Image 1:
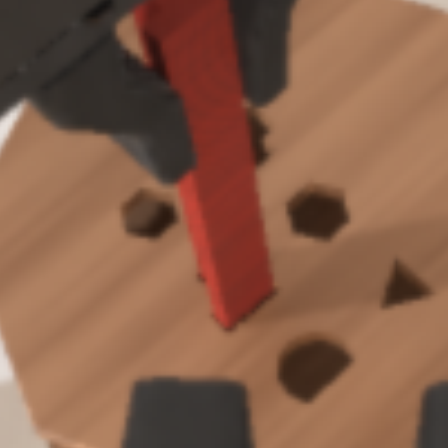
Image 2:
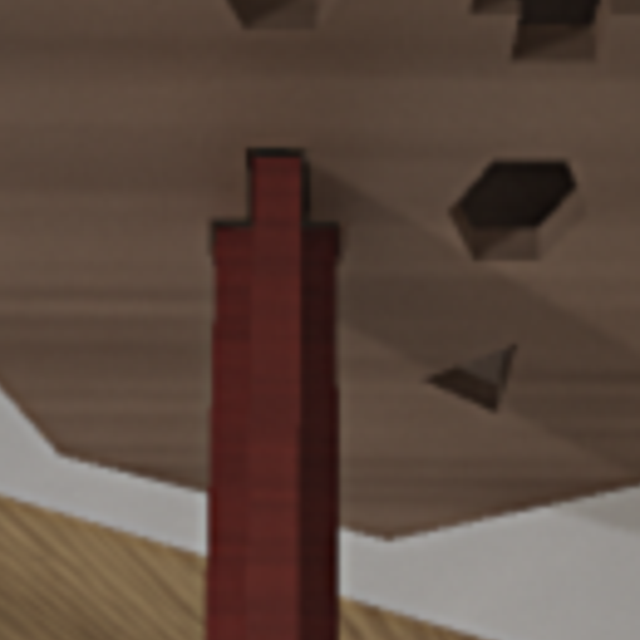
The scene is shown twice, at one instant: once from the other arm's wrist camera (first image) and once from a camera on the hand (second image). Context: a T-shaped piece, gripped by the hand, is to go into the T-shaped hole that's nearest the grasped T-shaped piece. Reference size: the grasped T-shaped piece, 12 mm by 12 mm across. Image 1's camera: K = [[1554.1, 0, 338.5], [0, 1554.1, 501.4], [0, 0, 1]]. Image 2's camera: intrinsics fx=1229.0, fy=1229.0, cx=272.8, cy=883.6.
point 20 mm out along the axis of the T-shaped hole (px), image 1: (219, 237)
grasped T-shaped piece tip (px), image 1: (230, 288)
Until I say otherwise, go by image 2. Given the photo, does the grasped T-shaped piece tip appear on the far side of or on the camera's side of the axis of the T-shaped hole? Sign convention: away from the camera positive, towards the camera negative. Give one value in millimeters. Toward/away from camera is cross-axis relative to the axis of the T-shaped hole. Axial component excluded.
-0.1
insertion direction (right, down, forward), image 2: [0.01, -0.95, 0.31]
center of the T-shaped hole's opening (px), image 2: (278, 210)
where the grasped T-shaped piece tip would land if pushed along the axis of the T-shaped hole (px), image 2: (276, 209)
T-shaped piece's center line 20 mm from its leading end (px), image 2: (274, 381)
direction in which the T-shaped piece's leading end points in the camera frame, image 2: [0.01, -0.95, 0.31]
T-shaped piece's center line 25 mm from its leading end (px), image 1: (215, 223)
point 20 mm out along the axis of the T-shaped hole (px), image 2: (277, 379)
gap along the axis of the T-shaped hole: 0.2 mm
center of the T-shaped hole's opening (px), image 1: (231, 288)
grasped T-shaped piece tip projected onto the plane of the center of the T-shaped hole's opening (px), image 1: (230, 289)
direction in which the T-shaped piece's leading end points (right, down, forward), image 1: [0.04, 0.33, 0.95]
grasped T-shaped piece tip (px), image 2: (276, 211)
